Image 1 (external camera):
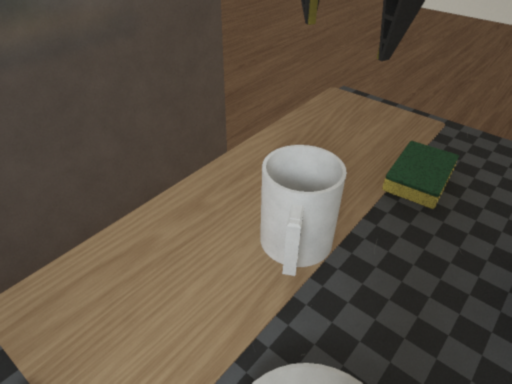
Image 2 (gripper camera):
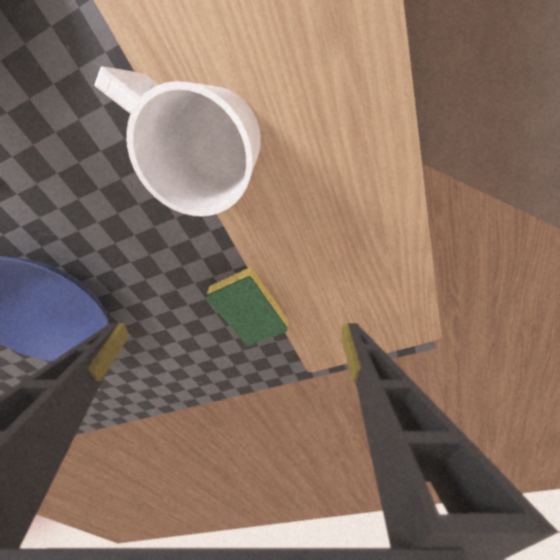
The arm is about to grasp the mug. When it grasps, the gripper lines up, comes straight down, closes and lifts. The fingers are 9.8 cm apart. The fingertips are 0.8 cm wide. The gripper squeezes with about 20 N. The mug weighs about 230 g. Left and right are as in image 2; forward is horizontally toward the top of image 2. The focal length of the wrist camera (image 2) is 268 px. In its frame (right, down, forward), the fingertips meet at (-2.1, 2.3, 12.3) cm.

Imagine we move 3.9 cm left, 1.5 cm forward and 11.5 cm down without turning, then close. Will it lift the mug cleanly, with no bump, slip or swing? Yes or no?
No

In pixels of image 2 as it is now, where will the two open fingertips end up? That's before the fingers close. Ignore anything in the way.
(139, 209) and (265, 209)

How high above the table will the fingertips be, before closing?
8.3 cm

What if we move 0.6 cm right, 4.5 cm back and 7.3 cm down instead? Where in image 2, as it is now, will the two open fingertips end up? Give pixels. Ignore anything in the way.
(197, 303) and (323, 303)

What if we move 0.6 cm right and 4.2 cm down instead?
(172, 277) and (338, 277)

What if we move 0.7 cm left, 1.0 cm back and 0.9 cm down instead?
(128, 330) and (321, 330)
